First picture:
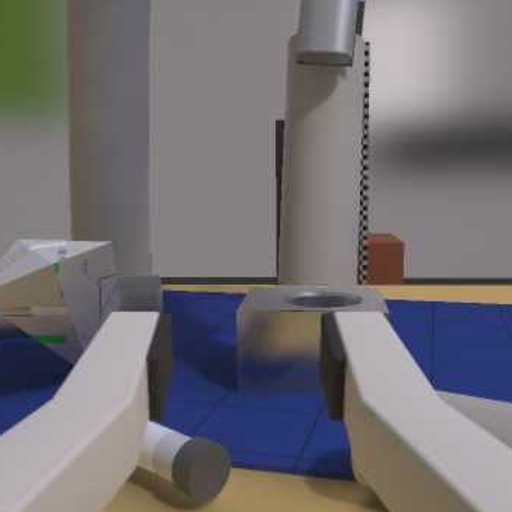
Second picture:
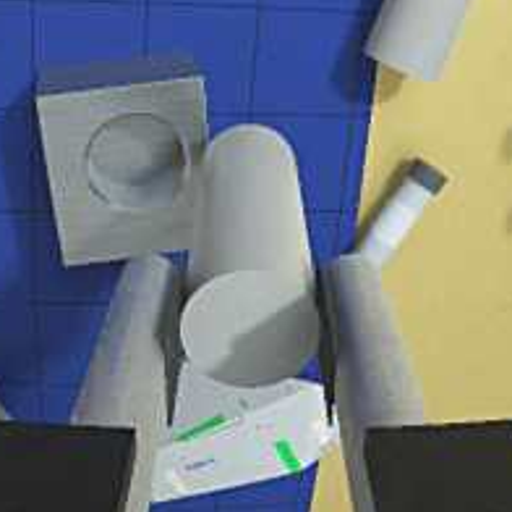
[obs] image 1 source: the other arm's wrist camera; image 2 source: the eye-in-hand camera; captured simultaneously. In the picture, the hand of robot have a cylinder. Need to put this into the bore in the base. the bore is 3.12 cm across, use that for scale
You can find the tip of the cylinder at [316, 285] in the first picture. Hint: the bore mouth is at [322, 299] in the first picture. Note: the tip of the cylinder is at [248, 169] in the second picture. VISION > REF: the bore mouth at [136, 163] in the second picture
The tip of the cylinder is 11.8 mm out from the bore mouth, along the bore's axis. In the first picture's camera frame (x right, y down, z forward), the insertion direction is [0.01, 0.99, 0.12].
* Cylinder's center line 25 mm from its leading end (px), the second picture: [248, 201]
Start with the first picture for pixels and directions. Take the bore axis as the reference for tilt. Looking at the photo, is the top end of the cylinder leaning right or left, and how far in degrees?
Right, 2.1°
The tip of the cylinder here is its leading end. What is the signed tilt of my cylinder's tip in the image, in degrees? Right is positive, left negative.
-2.1°
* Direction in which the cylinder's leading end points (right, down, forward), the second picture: [-0.01, -0.27, 0.96]
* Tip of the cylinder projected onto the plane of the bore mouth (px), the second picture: [241, 155]
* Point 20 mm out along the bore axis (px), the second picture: [141, 189]
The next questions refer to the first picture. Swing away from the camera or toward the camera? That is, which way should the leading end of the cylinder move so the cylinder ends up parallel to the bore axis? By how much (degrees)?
10.8° away
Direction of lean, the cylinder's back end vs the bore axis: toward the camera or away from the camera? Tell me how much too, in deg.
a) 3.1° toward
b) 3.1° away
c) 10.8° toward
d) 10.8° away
d
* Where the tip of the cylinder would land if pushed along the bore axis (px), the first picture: [316, 316]
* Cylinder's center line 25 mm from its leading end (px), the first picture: [319, 218]
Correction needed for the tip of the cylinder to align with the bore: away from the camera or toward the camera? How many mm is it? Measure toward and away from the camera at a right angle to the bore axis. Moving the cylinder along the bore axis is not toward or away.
33.5 mm away
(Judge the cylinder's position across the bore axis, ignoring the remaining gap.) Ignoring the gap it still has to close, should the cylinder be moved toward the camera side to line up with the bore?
No
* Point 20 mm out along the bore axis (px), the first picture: [322, 251]
